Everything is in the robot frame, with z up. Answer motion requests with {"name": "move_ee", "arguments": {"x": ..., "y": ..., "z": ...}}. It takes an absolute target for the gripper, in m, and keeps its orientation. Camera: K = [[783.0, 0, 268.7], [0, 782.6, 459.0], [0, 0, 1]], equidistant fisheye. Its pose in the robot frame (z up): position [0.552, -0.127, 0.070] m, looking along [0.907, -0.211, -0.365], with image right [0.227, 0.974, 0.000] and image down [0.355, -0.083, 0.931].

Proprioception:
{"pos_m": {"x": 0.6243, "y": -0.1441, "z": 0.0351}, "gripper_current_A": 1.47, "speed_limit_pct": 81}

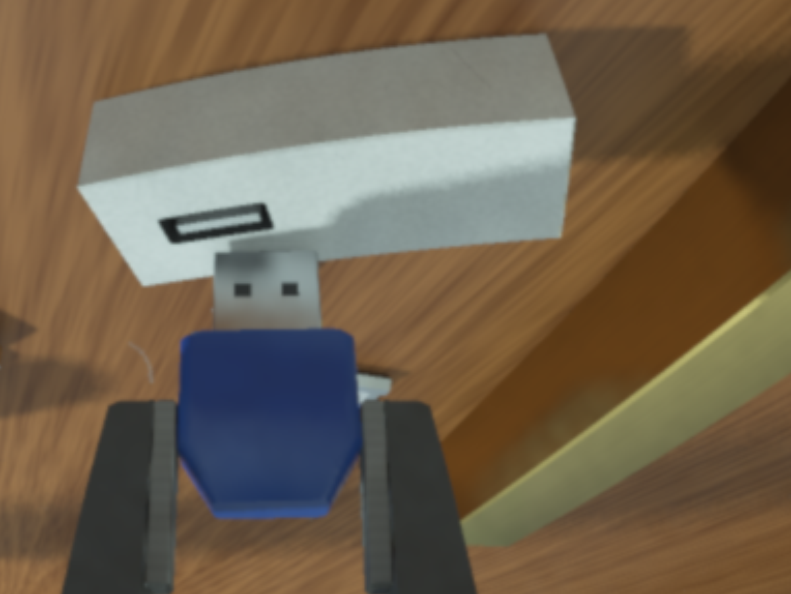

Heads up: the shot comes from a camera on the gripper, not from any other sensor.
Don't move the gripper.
{"name": "move_ee", "arguments": {"x": 0.6243, "y": -0.1441, "z": 0.0351}}
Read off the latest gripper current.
1.47 A
